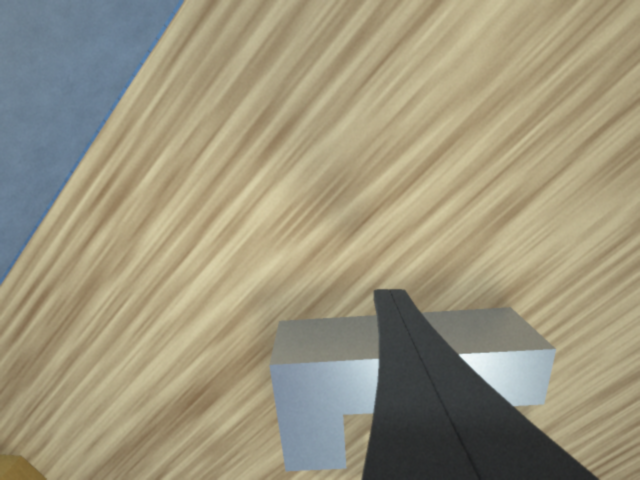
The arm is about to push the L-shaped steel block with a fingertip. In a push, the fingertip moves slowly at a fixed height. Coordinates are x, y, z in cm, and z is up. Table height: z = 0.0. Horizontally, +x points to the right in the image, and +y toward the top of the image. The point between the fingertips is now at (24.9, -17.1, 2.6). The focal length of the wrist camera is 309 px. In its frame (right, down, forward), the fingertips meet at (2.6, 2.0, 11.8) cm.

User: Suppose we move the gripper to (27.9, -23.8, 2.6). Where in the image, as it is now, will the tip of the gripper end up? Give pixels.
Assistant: (444, 424)

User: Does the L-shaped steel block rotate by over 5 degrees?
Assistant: Yes.
